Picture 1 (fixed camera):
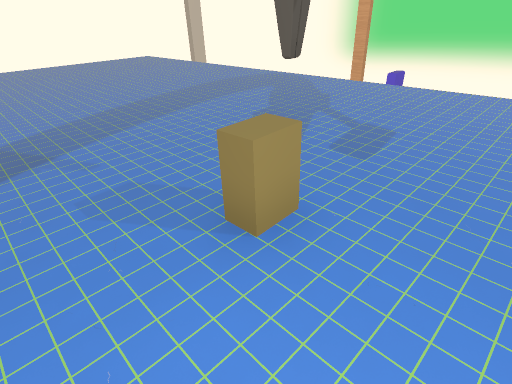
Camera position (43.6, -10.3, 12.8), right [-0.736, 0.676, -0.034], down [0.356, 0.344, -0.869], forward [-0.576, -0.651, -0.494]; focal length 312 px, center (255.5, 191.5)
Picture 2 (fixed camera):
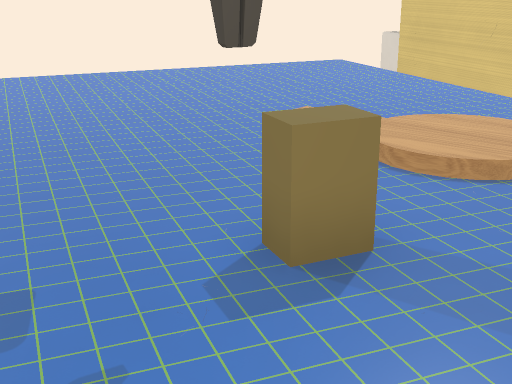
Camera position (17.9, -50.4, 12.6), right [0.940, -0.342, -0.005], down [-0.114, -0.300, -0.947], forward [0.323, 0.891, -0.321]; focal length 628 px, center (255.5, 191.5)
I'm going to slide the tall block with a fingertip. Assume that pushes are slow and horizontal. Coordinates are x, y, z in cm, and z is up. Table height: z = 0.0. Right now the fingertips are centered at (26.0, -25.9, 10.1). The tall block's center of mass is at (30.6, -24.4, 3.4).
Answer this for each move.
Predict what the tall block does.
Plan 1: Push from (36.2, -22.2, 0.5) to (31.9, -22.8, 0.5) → It slides, and turns counterclockwise by about 15° (seen from above).
